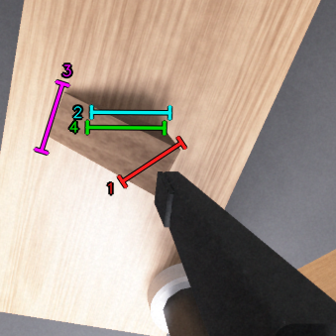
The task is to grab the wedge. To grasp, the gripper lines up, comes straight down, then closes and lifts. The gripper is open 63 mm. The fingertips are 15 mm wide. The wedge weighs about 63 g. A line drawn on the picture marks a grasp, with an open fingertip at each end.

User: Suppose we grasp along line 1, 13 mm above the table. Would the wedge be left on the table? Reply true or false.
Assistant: true
